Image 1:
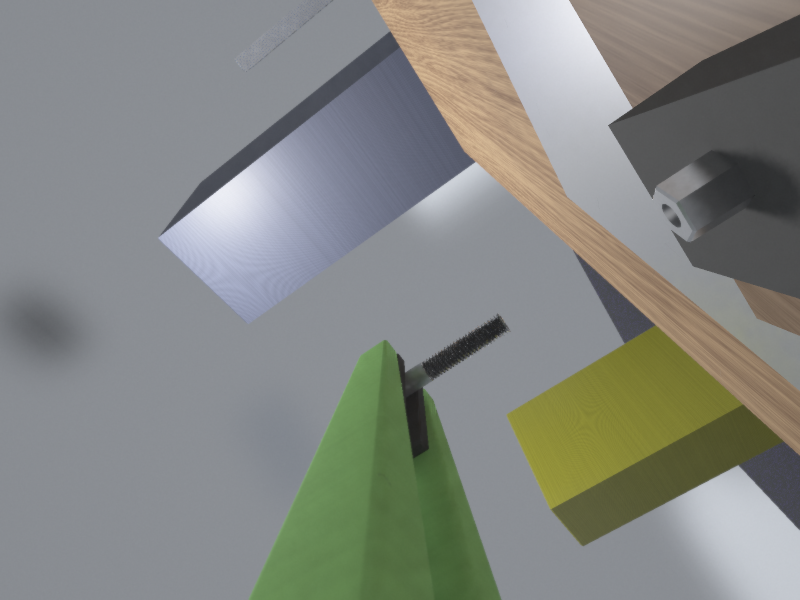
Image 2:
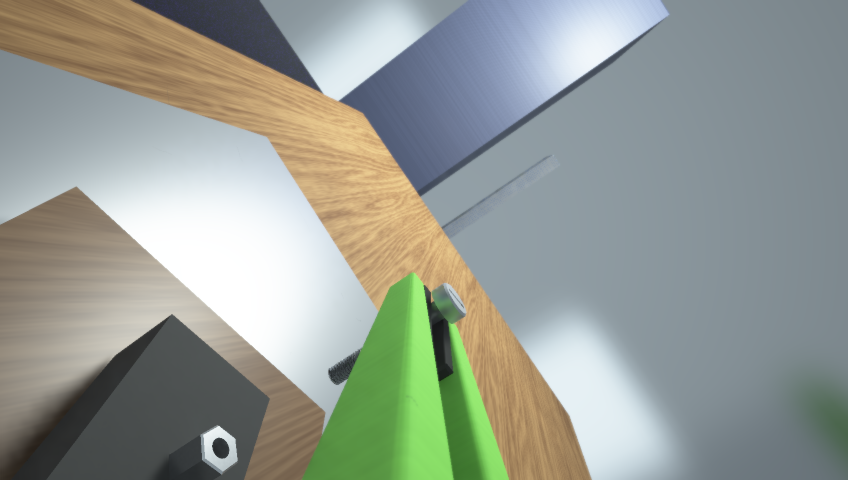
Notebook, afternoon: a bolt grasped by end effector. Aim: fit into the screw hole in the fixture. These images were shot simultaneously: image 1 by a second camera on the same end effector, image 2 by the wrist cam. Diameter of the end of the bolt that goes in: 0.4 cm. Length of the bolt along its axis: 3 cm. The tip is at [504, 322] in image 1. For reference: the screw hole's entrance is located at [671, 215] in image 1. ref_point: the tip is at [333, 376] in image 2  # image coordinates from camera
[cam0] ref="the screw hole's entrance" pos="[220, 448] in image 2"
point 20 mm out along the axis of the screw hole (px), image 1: [562, 284]
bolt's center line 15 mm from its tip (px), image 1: [432, 367]
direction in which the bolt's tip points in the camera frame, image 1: [0.81, -0.55, -0.18]
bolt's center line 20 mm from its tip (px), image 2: [412, 326]
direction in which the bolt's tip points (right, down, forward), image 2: [-0.81, 0.55, 0.19]
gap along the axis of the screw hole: 31 mm
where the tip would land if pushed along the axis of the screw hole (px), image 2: [220, 448]
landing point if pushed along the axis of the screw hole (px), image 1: [671, 215]
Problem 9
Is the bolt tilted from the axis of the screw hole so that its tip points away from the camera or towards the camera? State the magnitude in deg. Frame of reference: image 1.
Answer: 0°
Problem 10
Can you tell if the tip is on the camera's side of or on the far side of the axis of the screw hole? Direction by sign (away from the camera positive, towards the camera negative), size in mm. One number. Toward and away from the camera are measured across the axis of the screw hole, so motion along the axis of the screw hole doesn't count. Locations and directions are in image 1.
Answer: 0
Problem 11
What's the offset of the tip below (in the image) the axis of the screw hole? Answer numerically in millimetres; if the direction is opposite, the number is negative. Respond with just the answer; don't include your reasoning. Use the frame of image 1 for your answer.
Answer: 0
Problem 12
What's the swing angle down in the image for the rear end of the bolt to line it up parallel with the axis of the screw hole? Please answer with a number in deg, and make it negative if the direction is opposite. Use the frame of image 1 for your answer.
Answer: 0
